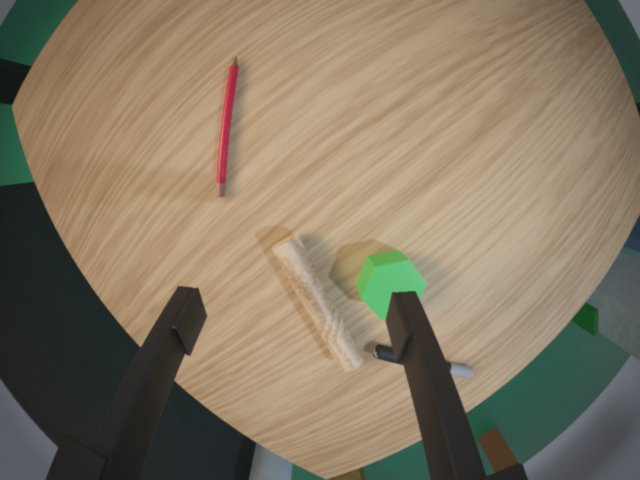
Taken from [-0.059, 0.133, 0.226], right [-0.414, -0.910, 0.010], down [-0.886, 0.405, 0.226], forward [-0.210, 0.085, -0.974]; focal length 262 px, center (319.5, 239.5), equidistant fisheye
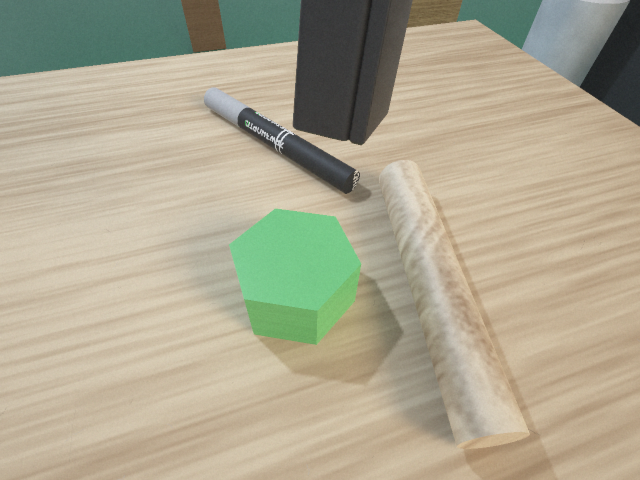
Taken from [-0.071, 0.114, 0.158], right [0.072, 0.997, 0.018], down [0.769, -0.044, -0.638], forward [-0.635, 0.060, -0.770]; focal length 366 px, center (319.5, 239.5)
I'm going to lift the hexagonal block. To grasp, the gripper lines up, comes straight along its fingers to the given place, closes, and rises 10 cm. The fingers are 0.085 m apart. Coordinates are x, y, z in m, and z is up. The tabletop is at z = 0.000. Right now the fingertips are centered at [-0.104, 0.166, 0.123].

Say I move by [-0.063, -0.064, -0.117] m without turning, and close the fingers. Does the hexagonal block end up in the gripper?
Yes
